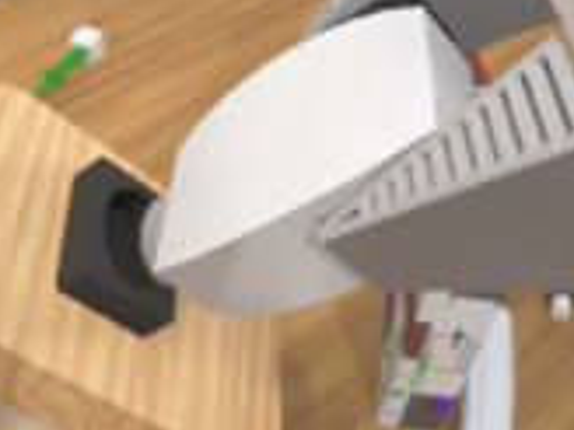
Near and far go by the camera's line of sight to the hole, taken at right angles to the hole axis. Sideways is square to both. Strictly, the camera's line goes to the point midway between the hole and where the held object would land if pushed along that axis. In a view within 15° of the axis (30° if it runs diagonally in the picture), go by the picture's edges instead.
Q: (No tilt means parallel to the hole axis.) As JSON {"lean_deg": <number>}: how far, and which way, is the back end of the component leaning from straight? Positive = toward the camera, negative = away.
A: {"lean_deg": 3}

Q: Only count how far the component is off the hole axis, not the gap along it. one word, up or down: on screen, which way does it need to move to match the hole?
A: up

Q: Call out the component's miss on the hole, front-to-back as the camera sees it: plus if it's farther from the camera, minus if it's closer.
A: +3.8 mm

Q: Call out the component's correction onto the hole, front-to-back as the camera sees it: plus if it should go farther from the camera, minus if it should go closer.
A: -3.8 mm

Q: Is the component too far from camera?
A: Yes

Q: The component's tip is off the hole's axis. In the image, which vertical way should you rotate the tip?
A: Down

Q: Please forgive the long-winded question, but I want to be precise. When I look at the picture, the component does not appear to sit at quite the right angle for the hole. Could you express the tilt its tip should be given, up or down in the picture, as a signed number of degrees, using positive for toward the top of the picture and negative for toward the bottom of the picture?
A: -2°

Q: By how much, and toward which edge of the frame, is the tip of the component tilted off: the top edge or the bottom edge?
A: 2° toward the top edge
